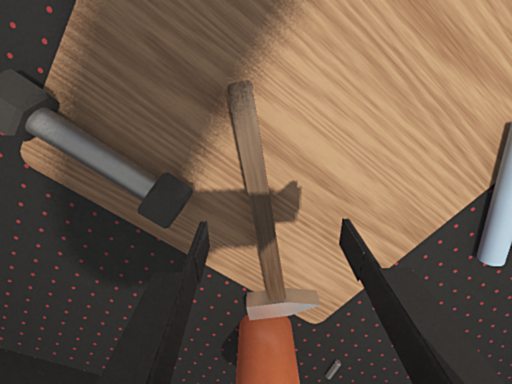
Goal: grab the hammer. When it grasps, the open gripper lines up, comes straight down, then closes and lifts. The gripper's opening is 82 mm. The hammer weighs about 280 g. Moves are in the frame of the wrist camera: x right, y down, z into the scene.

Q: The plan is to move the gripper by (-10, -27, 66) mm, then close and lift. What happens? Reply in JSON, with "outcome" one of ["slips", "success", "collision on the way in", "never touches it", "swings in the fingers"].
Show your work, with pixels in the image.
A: Open fingertips: (211, 190) and (304, 188)
Their height above the table: 24 mm
Way in: clear.
Between the pads: nothing. They close 8 mm short of it.
Answer: {"outcome": "never touches it"}
